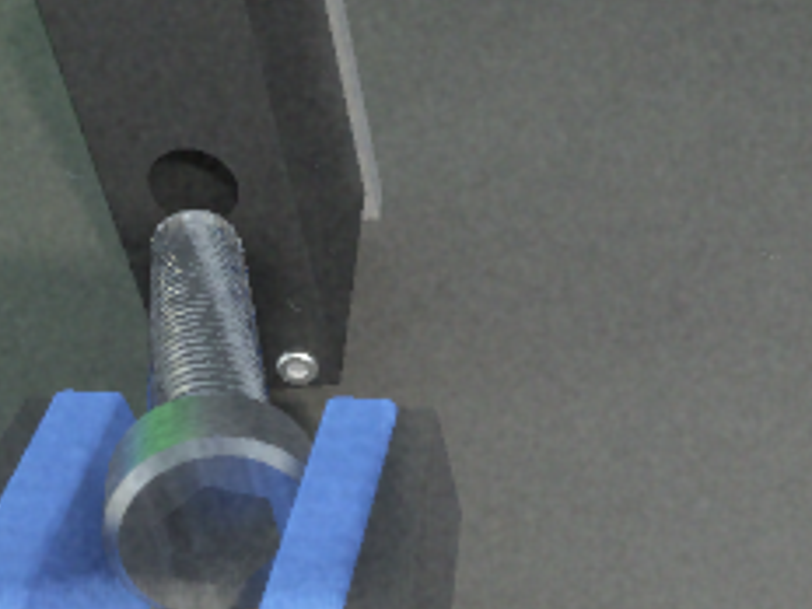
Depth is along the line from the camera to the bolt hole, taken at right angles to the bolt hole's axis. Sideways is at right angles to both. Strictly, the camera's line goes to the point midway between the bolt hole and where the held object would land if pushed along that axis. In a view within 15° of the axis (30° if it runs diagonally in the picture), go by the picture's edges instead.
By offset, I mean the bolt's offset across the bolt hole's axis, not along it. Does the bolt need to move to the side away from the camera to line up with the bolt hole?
No

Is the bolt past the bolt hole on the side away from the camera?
Yes

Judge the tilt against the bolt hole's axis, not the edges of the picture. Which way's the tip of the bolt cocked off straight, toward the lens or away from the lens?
Away

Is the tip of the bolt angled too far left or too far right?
Too far left

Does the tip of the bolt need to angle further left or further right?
Further right

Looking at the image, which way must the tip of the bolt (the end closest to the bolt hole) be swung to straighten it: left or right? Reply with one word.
right

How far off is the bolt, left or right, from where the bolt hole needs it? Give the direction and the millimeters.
3 mm right
